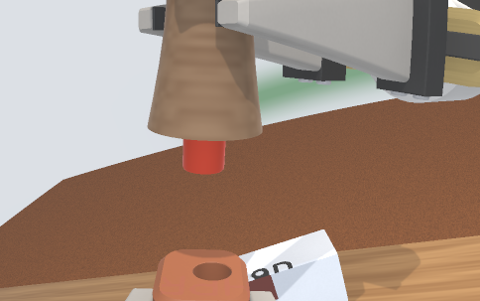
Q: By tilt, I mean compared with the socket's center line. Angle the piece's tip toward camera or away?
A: toward
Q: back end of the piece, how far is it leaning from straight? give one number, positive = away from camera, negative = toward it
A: -2°
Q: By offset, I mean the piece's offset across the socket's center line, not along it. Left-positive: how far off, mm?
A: 3 mm
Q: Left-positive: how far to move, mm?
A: -3 mm
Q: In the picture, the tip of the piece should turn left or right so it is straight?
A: right
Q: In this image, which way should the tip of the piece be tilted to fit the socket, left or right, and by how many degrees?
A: Right, 2 degrees
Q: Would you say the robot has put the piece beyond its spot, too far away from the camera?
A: No
